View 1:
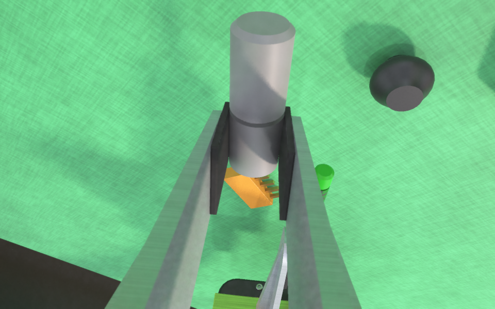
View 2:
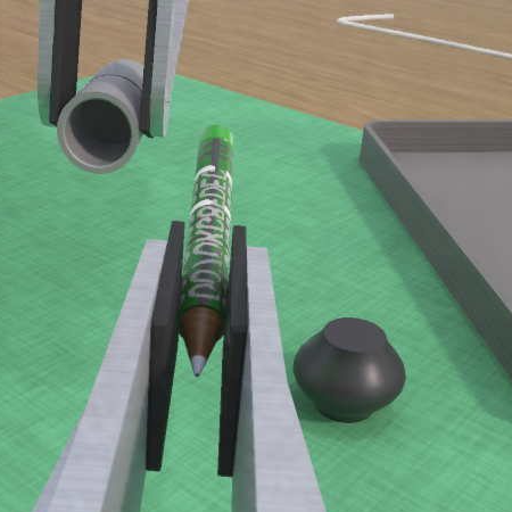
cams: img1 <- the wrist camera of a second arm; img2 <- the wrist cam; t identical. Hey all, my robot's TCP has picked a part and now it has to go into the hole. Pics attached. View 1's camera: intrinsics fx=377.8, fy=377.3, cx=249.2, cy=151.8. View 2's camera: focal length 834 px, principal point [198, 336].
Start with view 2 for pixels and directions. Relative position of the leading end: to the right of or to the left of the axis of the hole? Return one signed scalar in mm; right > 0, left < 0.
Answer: 26.7

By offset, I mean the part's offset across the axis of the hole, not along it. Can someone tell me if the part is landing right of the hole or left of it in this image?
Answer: It's landing right of it.
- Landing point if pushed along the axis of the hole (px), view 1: [325, 168]
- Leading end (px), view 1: [324, 170]
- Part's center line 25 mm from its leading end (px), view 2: [212, 187]
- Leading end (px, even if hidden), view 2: [216, 139]
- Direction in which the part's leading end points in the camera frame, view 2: [0.05, -0.57, 0.82]

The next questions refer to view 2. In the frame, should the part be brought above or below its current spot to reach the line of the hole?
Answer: Above

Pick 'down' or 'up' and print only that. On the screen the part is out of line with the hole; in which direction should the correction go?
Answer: up
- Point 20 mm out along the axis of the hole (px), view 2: [82, 155]
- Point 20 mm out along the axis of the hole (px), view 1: [251, 193]
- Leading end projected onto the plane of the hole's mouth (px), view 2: [216, 138]
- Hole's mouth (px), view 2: [97, 133]
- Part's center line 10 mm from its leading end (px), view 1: [320, 184]
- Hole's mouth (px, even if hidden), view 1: [253, 159]

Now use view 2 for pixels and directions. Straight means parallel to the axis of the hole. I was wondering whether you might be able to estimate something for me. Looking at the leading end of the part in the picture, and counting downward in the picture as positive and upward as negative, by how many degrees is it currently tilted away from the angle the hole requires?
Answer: -9°

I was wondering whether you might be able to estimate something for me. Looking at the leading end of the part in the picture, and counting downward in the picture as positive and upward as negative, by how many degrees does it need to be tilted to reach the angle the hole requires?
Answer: +9°
